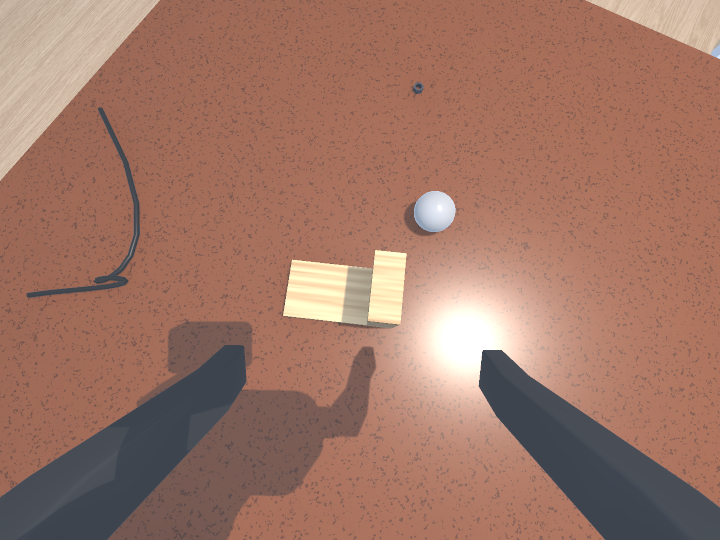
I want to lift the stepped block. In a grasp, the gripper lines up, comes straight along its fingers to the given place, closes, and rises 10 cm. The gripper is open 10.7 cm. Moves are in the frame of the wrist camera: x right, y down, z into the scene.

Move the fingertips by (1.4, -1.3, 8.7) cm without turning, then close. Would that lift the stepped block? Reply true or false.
true

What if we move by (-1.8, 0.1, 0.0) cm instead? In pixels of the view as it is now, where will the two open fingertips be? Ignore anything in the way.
(205, 366) and (439, 371)

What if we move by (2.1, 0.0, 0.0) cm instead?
(290, 364) and (525, 368)

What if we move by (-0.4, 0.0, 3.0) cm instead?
(256, 348) and (453, 352)

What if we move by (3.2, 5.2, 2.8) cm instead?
(322, 446) and (521, 451)
